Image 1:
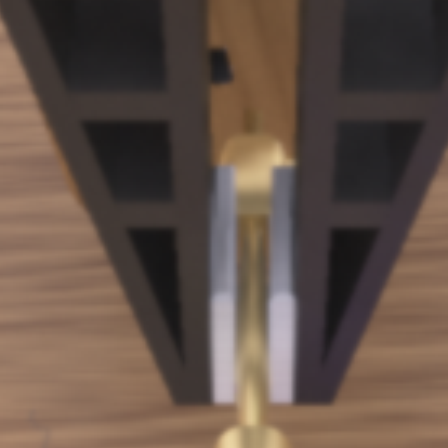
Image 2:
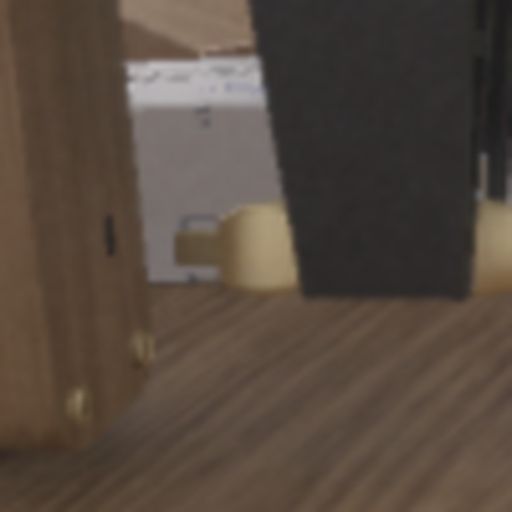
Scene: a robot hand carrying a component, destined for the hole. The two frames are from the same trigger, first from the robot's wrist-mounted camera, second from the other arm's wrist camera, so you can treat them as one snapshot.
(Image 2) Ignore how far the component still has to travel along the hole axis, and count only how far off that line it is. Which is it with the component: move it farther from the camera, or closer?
Move it closer to the camera, 3.7 mm.
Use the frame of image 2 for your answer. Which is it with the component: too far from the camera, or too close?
Too far from the camera, 3.7 mm.
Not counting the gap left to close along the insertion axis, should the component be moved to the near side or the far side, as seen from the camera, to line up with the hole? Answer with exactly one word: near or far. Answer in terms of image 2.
near
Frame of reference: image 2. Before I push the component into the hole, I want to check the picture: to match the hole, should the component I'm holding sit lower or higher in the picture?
higher
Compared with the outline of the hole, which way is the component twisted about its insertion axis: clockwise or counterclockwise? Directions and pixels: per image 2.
It's twisted clockwise.
